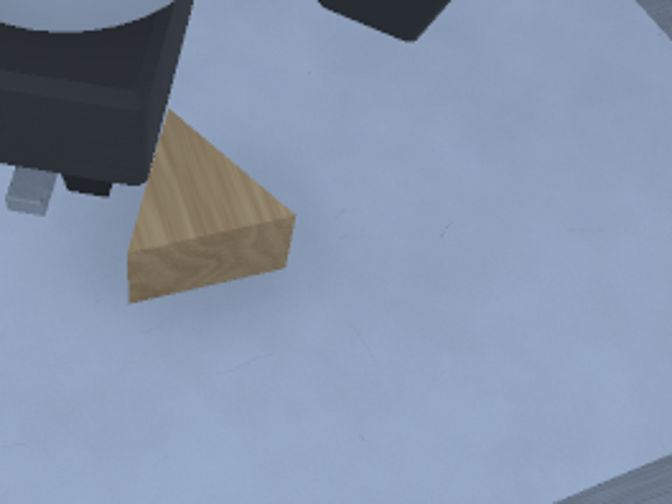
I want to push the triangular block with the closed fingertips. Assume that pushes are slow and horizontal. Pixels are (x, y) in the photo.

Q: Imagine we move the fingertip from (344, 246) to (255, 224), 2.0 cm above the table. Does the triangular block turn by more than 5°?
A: No.

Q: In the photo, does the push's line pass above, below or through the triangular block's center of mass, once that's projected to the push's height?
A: Through it

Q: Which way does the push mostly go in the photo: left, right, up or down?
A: left
